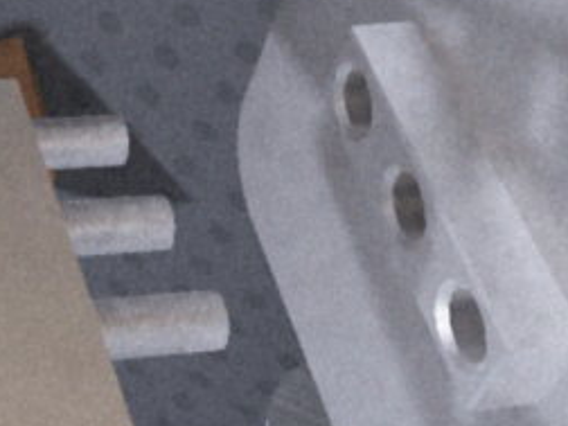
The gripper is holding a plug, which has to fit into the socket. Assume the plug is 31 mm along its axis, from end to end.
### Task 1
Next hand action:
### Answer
Swing the plug's rear end 3° farther from the camera, pivoting on its leading end. Roll it 16° clockwise, as seen from its rear end. Move the plug 0.9 mm down in the image and 0.6 mm closer to the camera. Then guide it straight in.
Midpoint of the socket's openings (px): (402, 207)
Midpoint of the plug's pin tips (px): (163, 222)
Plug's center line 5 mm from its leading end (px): (110, 226)
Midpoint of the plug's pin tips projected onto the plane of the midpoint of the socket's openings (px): (398, 197)
